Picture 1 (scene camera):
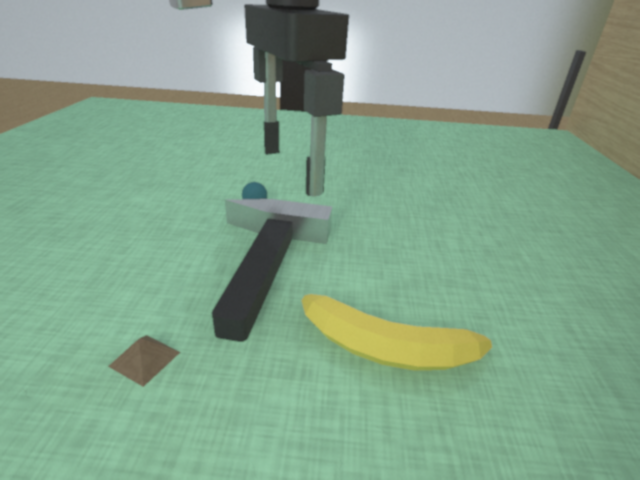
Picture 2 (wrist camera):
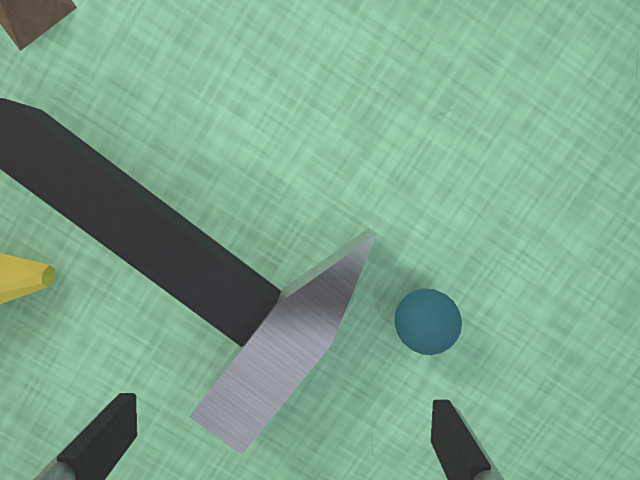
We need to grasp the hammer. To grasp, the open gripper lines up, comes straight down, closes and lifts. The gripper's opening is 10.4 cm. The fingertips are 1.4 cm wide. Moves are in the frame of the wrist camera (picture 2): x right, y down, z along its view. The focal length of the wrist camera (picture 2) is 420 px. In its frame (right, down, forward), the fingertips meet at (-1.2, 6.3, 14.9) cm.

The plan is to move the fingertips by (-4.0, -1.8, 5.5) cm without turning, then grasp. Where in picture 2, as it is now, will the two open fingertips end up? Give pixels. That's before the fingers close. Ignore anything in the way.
(103, 330) and (318, 335)

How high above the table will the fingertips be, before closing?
1.1 cm

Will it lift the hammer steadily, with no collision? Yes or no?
No

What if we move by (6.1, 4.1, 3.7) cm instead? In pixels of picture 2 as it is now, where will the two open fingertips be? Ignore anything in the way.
(311, 473) and (546, 478)

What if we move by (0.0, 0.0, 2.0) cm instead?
(158, 394) and (418, 400)

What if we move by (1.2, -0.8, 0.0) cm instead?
(170, 392) and (464, 398)

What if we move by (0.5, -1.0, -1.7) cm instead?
(130, 405) and (462, 412)
